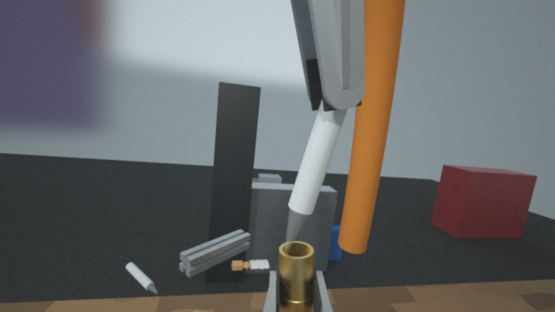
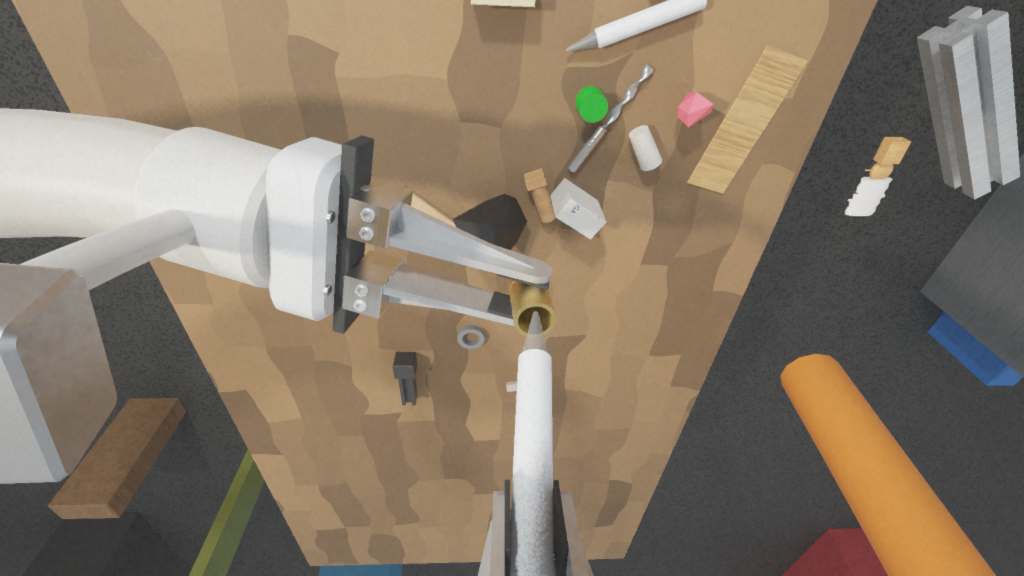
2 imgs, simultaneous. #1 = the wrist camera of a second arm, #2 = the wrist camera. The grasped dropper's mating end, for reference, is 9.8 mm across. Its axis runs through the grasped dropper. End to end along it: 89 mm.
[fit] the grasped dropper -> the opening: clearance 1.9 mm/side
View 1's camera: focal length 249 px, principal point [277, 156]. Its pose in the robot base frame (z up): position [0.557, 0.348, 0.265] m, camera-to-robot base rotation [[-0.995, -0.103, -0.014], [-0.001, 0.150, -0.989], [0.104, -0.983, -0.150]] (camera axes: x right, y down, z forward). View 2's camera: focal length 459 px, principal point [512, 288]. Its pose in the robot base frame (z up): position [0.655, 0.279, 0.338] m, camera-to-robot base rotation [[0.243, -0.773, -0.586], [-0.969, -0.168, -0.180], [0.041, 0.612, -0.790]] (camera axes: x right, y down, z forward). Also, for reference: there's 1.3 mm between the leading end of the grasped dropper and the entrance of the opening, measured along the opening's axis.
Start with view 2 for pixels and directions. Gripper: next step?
Tilt the grasped dropper's back end 10° to the right and 13° nearer to the camera, pivoting on its leading end. Move the grasped dropper 5 mm further from the camera. Then push it straight in.
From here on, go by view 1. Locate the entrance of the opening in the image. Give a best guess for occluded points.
[296, 249]
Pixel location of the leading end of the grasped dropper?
[287, 248]
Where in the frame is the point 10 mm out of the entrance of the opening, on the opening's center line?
[296, 229]
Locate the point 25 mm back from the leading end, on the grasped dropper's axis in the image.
[302, 201]
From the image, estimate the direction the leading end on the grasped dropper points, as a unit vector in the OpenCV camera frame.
[-0.28, 0.94, 0.19]
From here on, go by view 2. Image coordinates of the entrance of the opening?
[535, 320]
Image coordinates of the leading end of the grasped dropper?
[535, 312]
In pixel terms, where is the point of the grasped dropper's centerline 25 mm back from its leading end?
[534, 367]
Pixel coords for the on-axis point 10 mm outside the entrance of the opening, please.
[538, 336]
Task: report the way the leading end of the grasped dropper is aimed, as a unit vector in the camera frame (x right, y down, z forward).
[0.05, -0.73, 0.68]
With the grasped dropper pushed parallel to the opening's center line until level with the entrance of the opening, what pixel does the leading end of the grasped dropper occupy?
[535, 311]
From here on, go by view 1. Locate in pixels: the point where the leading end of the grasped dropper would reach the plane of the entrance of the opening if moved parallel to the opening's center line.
[287, 250]
